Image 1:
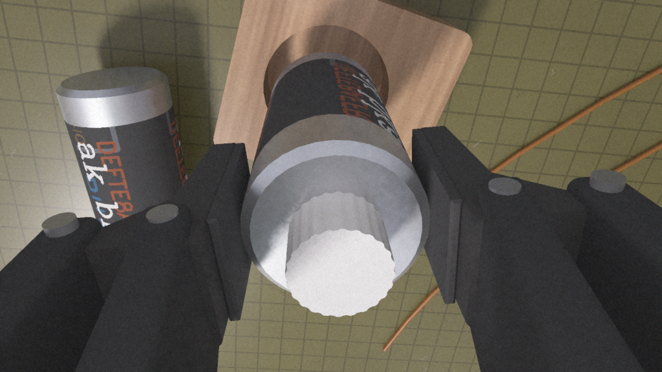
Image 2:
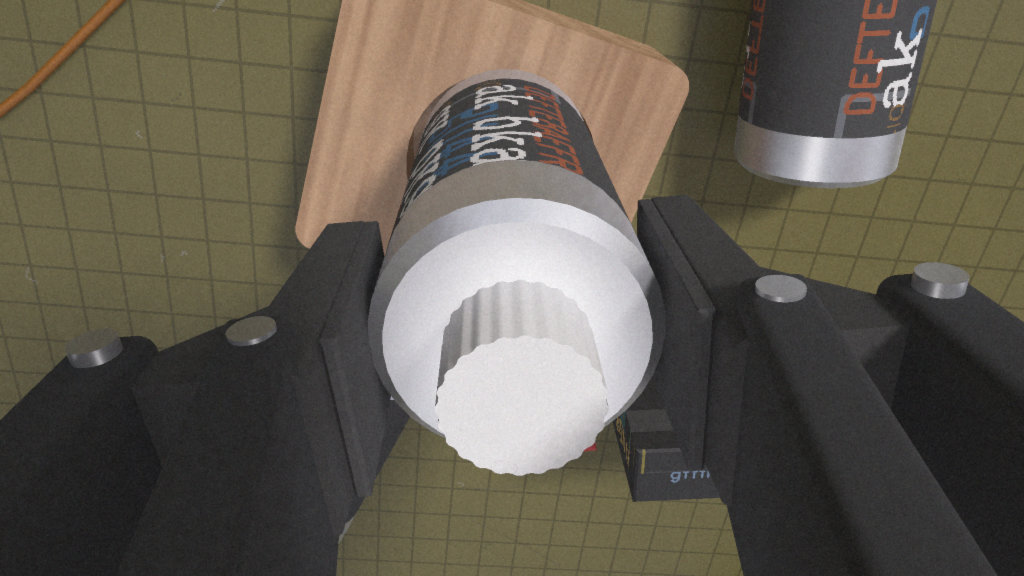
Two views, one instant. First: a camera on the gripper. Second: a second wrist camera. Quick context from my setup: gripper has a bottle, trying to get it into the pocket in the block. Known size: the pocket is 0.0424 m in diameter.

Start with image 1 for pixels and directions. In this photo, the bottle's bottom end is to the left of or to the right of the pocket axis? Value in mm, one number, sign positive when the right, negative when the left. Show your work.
Leading end at (324, 105), pocket at (326, 90)
Gap along the axis ≈ 1.7 mm
Pushed straight in, it lands at (324, 103)
Its miss has a component of 3.2 px to the left
Scale that way ≈ 2.94 px/mm
Offset = 3.2 / 2.94 = 1.1 mm
=> -1.1
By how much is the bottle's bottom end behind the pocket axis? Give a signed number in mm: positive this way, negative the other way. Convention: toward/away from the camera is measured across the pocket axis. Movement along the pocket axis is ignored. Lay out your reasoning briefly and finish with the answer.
Image 1: leading end at (324, 105), pocket at (326, 90)
Image 2: leading end at (505, 152), pocket at (501, 169)
Let g be the gap along the axis, d the offset away from image 1's camera, and s the offset to the right in image 1
s ≈ -1.1 mm
In image 1 it looks 4.7 mm out along the axis: 0.28 g + 0.96 d + 0.01 s = 4.7
In image 2 it looks -3.7 mm out along the axis: 0.31 g - 0.95 d + 0.02 s = -3.7
Solving: g = 1.7 mm, d = 4.4 mm
=> +4.4
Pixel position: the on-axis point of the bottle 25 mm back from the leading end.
(326, 131)
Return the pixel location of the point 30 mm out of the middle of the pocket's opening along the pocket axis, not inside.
(329, 120)
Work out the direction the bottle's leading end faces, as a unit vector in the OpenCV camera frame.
[-0.04, -0.47, 0.88]
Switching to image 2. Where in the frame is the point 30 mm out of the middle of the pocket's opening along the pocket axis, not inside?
(505, 221)
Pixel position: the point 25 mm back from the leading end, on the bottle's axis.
(507, 192)
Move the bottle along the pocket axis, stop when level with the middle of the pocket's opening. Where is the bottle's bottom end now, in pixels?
(505, 150)
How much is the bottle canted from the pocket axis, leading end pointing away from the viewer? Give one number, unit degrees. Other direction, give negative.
0
